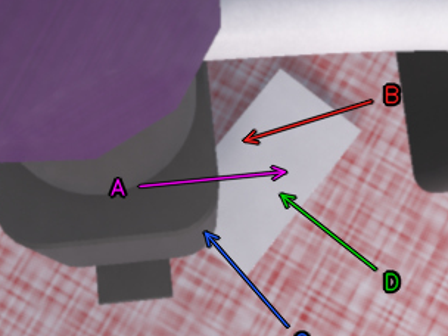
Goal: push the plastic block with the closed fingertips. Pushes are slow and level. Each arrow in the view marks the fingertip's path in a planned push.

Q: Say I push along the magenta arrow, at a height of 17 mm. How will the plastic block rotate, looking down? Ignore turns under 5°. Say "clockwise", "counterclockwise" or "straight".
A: counterclockwise
